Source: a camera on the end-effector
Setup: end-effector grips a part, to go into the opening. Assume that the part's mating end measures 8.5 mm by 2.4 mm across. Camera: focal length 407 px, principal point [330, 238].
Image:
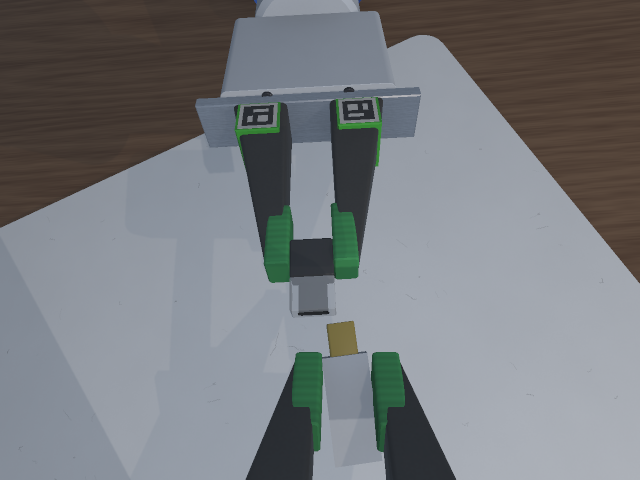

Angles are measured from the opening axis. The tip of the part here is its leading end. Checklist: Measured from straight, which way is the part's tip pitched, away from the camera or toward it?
The tip is pitched 17.8° toward the camera.
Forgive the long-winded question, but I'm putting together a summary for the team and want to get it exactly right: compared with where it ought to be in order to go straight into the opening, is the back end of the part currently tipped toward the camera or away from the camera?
Away
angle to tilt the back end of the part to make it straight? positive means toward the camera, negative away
+17.8°
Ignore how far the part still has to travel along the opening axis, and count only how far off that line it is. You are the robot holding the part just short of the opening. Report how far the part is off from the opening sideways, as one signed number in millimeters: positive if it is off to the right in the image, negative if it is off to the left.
+7.9 mm
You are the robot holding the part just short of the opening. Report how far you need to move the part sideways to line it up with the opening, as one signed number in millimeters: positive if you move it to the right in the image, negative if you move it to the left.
-7.9 mm
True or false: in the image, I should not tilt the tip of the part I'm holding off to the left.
True
